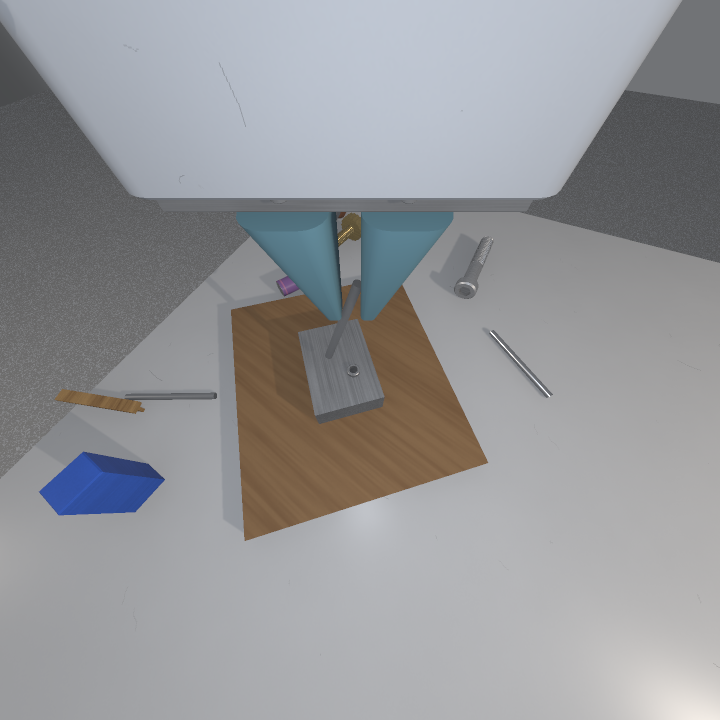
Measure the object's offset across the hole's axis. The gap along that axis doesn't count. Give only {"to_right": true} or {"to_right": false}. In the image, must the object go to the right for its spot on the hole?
{"to_right": true}

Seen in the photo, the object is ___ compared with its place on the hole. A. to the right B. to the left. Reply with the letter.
B

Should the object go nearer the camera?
Yes

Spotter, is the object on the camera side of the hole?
No

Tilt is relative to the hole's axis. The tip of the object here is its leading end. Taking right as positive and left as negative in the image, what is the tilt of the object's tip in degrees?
-17.2°

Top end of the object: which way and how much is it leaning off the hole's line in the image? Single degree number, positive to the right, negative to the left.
17.2°

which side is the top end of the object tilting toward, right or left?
right
